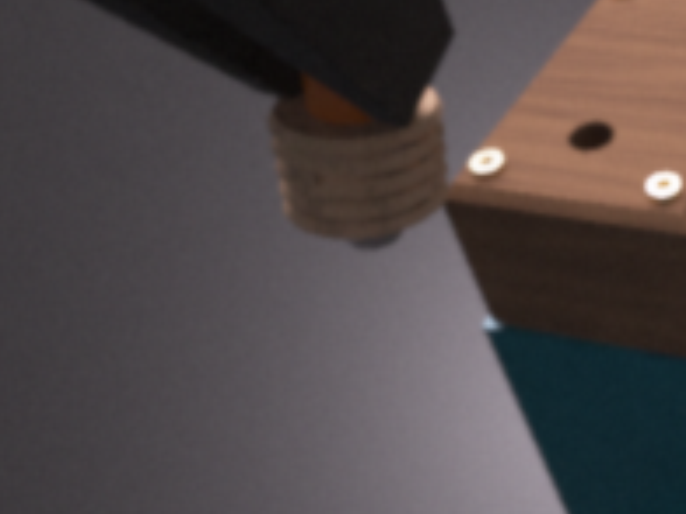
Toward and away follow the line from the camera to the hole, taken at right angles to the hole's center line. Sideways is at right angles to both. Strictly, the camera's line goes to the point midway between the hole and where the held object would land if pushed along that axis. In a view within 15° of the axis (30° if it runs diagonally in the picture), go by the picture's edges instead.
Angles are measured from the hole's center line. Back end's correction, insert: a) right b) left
b

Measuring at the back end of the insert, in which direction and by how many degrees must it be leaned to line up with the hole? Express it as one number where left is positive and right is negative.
+14°

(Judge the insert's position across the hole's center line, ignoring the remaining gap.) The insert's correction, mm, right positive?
31 mm

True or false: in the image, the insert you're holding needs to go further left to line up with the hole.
False

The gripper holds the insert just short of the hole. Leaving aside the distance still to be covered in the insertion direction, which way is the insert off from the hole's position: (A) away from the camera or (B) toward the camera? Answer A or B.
B

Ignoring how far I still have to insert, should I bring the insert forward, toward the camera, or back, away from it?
I should bring it back.

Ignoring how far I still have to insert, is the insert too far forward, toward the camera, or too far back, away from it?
It's too far forward.
